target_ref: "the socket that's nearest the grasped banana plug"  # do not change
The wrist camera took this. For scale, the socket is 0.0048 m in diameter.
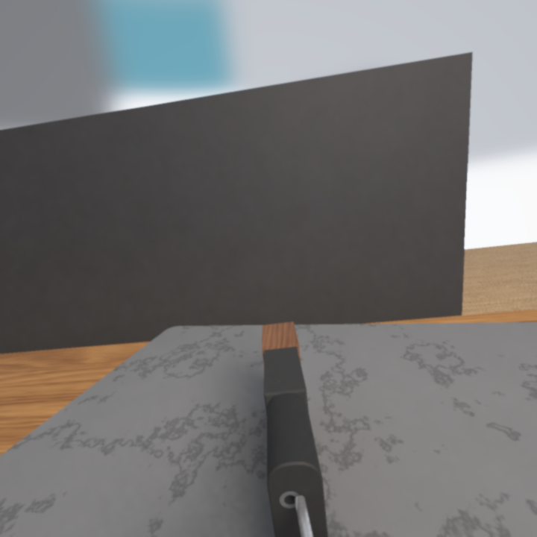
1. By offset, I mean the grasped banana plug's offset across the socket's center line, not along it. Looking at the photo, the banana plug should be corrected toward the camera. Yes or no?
No

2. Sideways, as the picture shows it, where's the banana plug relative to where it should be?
Too far right

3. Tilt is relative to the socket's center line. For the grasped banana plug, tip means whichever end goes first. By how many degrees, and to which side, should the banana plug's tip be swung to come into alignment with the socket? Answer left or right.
5.1 degrees, right

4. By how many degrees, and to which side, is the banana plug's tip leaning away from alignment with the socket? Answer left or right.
5.1 degrees, left

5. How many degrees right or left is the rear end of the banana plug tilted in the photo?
5.1° right.
